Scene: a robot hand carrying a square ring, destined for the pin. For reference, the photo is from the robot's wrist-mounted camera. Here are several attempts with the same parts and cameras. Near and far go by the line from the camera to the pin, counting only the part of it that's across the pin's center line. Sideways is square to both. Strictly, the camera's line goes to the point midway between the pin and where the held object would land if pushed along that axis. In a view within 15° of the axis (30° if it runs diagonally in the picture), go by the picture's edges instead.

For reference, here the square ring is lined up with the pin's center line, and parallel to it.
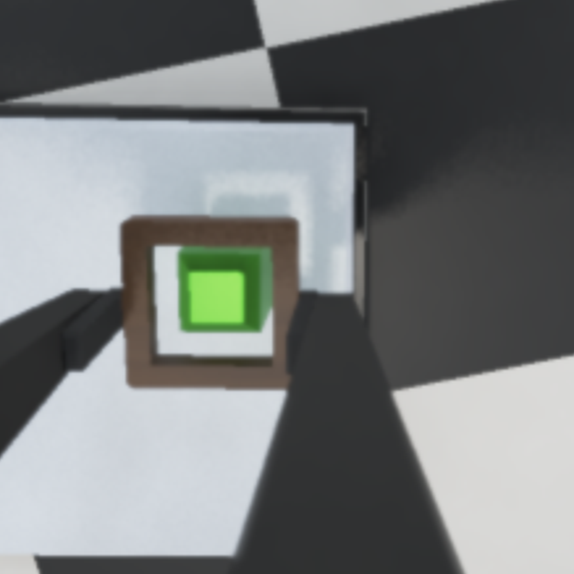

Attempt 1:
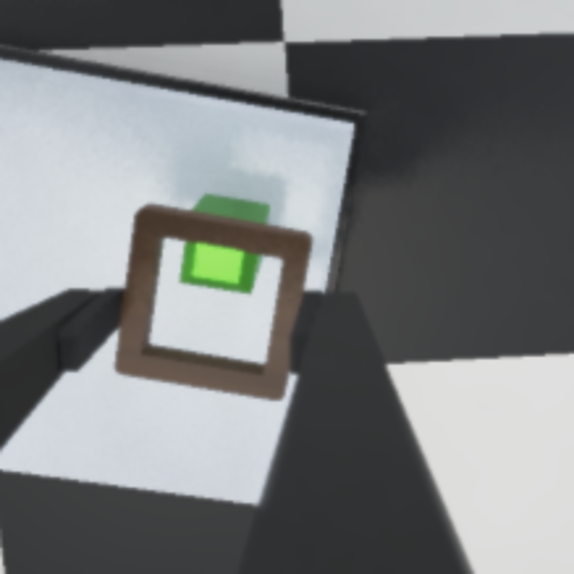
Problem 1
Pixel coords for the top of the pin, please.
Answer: (218, 257)

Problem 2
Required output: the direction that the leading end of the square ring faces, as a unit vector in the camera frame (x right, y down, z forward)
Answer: [-0.02, -0.22, 0.98]

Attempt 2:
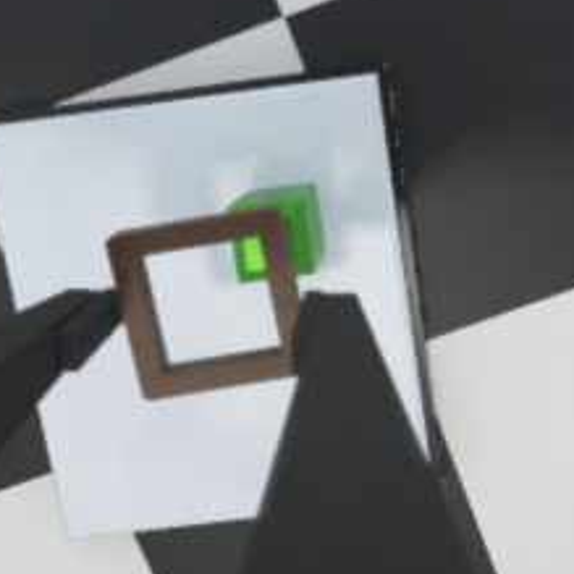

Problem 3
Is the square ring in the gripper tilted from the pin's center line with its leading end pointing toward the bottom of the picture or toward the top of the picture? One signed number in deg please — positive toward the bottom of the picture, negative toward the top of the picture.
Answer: -1

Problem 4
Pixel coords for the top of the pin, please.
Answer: (268, 244)

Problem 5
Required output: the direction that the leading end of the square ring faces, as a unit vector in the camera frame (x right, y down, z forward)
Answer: [-0.02, -0.22, 0.98]

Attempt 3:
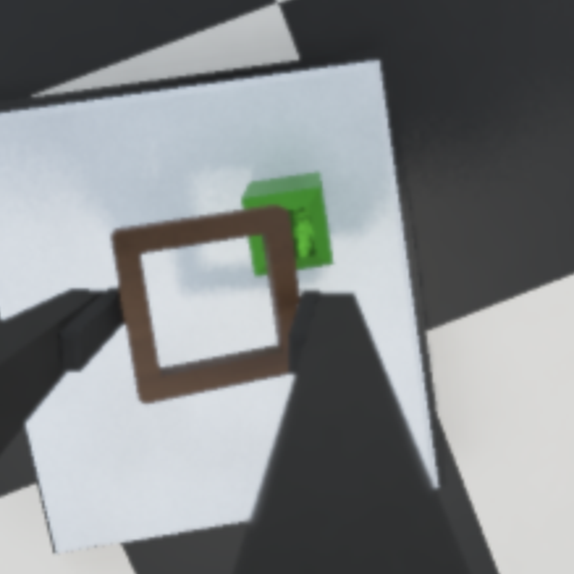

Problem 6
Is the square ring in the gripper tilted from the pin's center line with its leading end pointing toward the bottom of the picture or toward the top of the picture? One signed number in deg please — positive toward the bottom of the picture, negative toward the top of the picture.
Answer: 4

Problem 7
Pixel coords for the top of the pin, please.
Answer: (287, 234)

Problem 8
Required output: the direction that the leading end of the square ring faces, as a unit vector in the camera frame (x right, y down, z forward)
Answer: [-0.32, -0.12, 0.94]

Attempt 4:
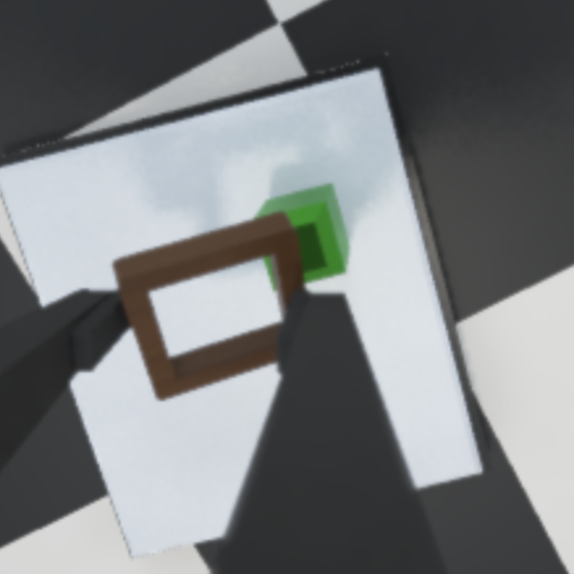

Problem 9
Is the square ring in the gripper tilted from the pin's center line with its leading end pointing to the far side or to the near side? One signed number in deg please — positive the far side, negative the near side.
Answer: -13

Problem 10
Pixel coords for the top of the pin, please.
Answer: (298, 250)

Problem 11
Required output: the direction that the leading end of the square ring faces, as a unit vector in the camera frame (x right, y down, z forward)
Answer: [-0.39, -0.59, 0.71]
